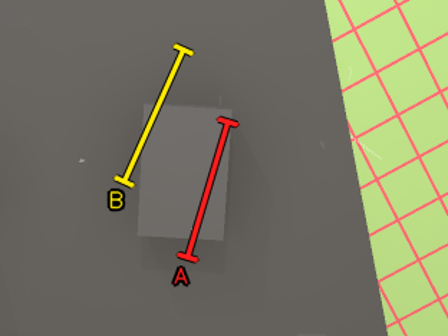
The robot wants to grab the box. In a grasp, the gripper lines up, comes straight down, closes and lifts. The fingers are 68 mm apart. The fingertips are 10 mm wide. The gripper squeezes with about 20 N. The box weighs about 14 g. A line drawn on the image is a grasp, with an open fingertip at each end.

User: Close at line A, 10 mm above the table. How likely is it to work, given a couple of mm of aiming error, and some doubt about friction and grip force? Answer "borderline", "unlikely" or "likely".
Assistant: unlikely
